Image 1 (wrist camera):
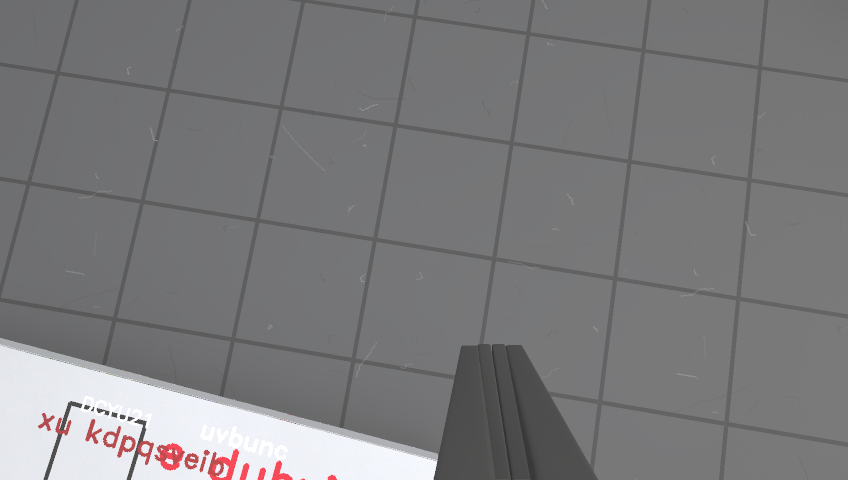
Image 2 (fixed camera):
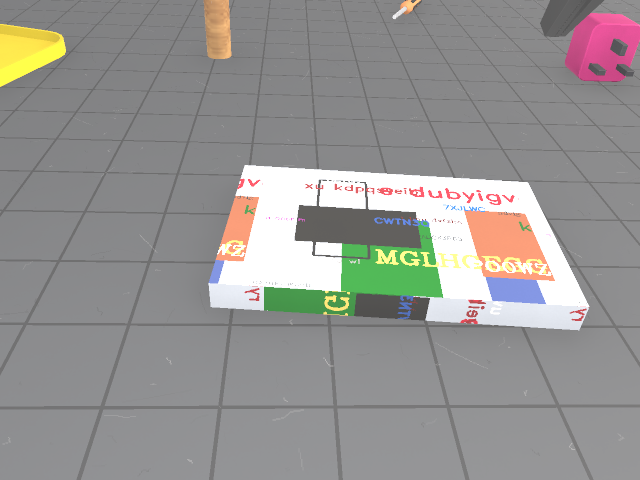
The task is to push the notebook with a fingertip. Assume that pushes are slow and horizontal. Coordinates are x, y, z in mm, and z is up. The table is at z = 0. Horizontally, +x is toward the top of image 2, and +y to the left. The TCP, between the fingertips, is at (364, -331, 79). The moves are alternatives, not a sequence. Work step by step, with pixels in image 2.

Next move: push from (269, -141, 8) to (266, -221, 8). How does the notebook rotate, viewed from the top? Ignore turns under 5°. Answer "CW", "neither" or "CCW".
Center of mass: (389, 236)
Path: (122, 251) to (316, 263)
Looking along the push, its line passes 25 mm right of the center of mass.
Pushing on the right turns it counterclockwise.
Answer: CCW

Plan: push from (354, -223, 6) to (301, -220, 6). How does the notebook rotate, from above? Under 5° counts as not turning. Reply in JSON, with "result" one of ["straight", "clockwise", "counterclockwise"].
Center of mass: (389, 236)
Path: (320, 164) to (315, 219)
Looking along the push, its line passes 34 mm right of the center of mass.
Pushing on the right turns it counterclockwise.
Answer: {"result": "counterclockwise"}

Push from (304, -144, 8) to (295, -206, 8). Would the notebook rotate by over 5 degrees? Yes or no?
Center of mass: (389, 236)
Path: (149, 206) to (283, 222)
Looking along the push, its line passes 2 mm right of the center of mass.
That leaves almost no lever to turn it.
Answer: No

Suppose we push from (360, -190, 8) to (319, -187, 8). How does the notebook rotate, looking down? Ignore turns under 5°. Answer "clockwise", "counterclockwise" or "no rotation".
Center of mass: (389, 236)
Path: (260, 153) to (247, 193)
Looking along the push, its line passes 69 mm right of the center of mass.
Pushing on the right turns it counterclockwise.
Answer: counterclockwise

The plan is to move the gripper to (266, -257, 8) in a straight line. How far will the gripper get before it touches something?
Path of the gripper's tip: (551, 31) to (402, 266)
Height above the table: 79 mm to 8 mm
After 130 mm, a finger hits the notebook at (417, 251).
Answer: About 130 mm

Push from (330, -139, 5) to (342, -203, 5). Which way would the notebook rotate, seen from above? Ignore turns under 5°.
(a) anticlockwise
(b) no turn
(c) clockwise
Center of mass: (389, 236)
Path: (154, 182) to (283, 175)
Looking along the push, its line passes 61 mm left of the center of mass.
Pushing on the left turns it clockwise.
Answer: c

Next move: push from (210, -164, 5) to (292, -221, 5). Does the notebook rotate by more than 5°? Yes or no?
Center of mass: (389, 236)
Path: (144, 369) to (316, 232)
Looking along the push, its line passes 29 mm left of the center of mass.
Pushing on the left turns it clockwise.
Answer: Yes

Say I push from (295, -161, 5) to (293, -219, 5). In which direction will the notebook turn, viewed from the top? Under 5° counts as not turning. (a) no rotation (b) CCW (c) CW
Center of mass: (389, 236)
Path: (183, 224) to (313, 232)
Looking along the push, its line passes 2 mm left of the center of mass.
That leaves almost no lever to turn it.
Answer: a
